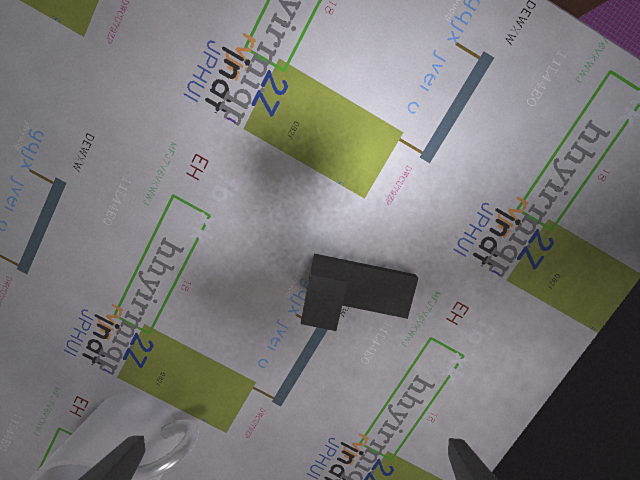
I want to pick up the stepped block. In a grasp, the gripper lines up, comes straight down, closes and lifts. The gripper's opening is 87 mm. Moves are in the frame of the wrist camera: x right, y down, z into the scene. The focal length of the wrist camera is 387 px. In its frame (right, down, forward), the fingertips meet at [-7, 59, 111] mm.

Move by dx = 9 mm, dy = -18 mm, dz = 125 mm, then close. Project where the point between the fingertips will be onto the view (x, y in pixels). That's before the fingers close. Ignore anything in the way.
[323, 307]

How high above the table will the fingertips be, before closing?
65 mm

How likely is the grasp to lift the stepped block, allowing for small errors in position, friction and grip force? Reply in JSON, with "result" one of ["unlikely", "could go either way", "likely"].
{"result": "unlikely"}

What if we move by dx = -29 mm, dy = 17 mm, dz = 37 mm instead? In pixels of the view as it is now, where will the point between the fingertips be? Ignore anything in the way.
[225, 438]
